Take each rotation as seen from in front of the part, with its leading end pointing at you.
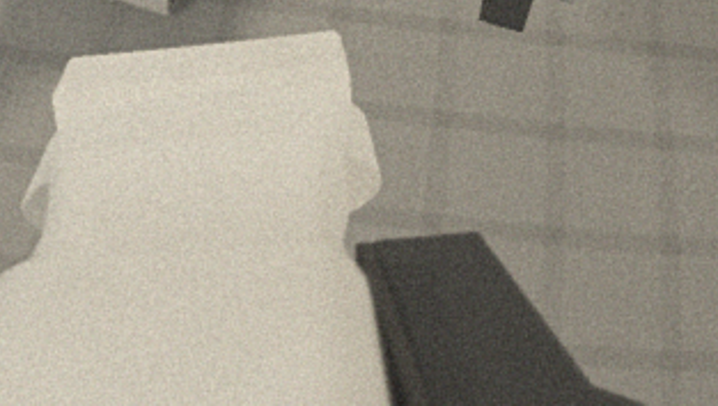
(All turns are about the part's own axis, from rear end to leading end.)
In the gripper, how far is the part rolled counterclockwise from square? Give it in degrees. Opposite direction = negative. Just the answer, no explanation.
-7
